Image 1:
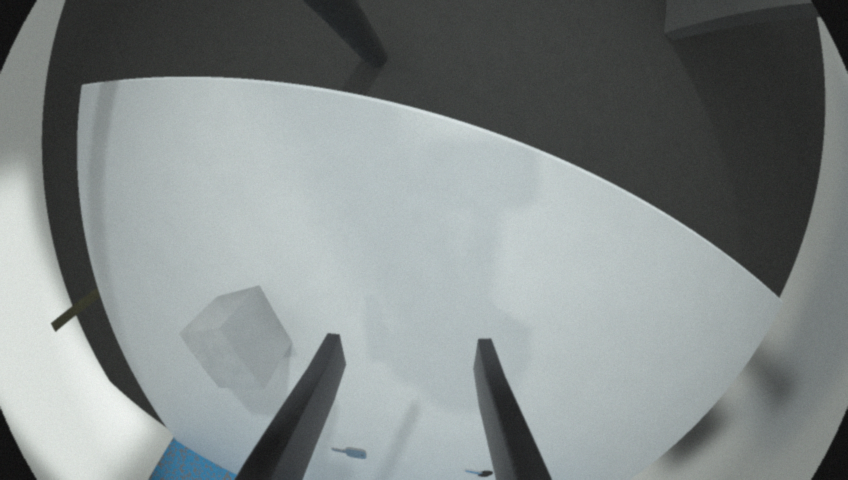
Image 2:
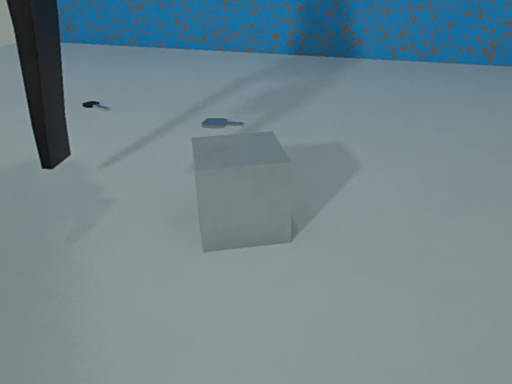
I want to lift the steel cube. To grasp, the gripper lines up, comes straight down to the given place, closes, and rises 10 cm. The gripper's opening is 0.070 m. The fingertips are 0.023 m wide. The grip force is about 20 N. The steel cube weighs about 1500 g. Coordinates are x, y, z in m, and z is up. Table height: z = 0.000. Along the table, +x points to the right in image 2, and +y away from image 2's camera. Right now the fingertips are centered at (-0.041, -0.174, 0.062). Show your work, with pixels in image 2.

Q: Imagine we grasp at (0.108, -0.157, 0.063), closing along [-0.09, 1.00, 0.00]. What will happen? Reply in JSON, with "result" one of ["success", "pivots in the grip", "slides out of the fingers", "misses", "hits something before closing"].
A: Open fingertips: (235, 125) and (241, 163)
Their height above the table: 0.063 m
Way in: clear.
Between the pads: nothing. They close 0.005 m short of it.
Answer: {"result": "misses"}
